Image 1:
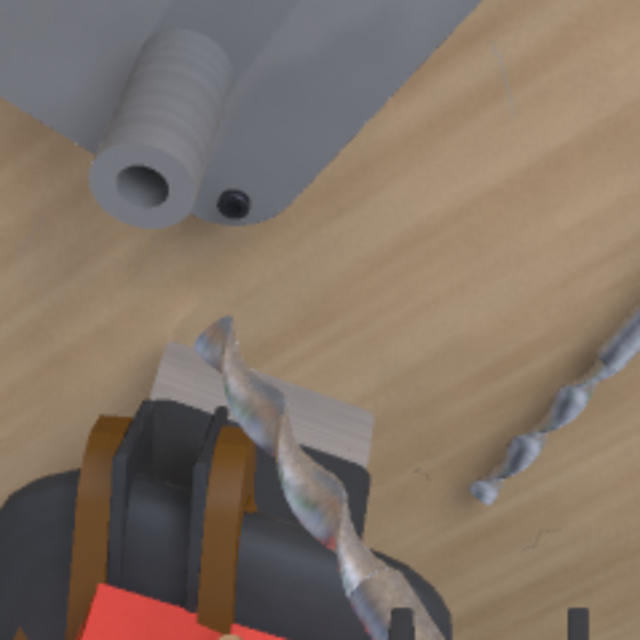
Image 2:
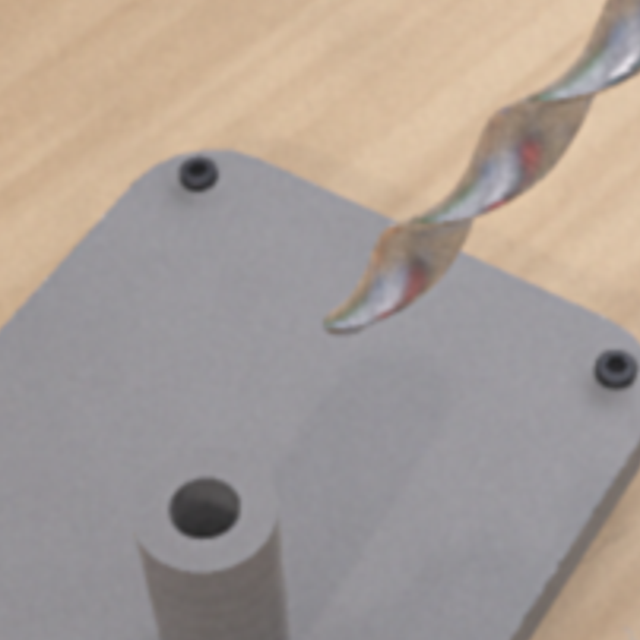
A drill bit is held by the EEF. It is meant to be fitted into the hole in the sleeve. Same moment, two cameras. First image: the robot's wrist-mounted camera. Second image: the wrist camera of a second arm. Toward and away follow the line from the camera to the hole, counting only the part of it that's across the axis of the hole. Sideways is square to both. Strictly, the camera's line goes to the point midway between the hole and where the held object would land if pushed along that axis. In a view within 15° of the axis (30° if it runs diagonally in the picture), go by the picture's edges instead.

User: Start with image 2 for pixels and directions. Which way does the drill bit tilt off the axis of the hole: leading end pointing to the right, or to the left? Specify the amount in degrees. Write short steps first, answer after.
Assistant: Leading end at (348, 320)
20 mm back along its center line: (526, 137)
If it were straight, that would be at (339, 107)
The difference has a component of 186.5 px to the right
At about 17.3 px/mm, that's 186.5 / 17.3 = 10.8 mm
Its rear end leans asin(10.8 / 20) = 33° that way, so its leading end points to the left
Answer: 33 deg left

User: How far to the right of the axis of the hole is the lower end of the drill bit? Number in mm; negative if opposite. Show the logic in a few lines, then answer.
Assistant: Leading end at (348, 320), hole at (204, 508)
Gap along the axis ≈ 22.1 mm
Pushed straight in, it lands at (355, 496)
Its miss has a component of 151.3 px to the right
Scale that way ≈ 13.2 px/mm
Offset = 151.3 / 13.2 = 11.5 mm
Answer: +11.5
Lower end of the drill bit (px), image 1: (213, 333)
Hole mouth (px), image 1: (142, 186)
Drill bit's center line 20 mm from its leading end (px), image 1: (302, 473)
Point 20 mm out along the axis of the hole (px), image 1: (96, 310)
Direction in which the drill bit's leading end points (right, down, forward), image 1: [-0.53, -0.60, 0.59]
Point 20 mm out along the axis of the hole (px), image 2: (178, 352)
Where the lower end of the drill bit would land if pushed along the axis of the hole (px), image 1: (251, 194)
